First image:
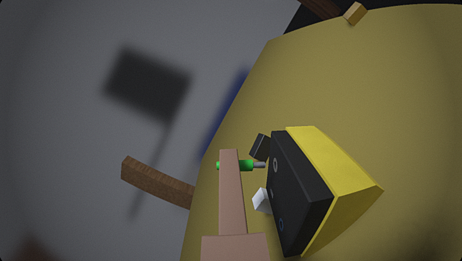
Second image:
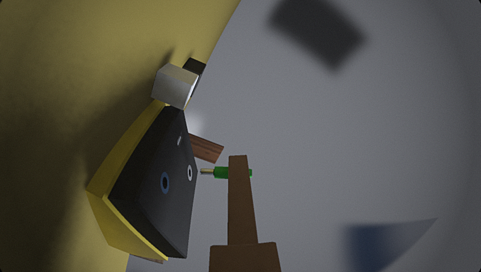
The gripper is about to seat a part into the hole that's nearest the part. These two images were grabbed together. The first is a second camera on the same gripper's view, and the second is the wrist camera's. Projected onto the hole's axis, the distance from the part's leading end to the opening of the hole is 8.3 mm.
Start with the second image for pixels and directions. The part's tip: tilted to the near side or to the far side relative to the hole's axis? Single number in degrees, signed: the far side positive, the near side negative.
-1
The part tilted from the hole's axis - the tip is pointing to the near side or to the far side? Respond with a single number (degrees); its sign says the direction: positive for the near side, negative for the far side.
1
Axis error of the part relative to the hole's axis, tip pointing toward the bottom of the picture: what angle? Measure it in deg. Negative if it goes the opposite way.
-5
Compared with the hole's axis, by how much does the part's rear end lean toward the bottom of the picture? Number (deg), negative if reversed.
5
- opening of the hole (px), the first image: x=275, y=165
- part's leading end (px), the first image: x=265, y=165
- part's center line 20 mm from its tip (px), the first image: x=240, y=165
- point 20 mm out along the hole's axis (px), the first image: x=251, y=166
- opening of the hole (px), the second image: x=189, y=172
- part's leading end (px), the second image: x=200, y=171
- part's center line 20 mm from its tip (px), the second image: x=226, y=172
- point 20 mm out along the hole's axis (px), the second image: x=215, y=171
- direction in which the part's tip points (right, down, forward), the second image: [-1.00, -0.03, -0.04]
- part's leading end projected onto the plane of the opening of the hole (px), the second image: x=190, y=172
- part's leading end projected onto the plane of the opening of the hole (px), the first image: x=275, y=164
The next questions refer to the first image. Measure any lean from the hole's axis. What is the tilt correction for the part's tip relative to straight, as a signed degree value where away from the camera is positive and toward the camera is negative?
-5°
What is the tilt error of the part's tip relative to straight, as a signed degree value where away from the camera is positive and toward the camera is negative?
+5°
